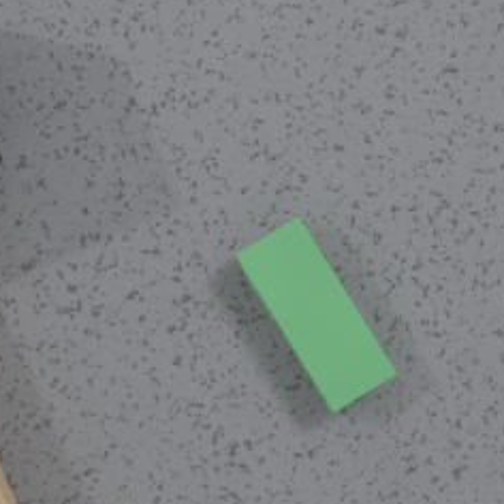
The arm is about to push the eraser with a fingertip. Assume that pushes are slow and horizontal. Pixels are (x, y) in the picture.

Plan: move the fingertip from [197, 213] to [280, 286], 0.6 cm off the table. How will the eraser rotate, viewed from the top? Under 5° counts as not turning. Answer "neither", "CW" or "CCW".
neither
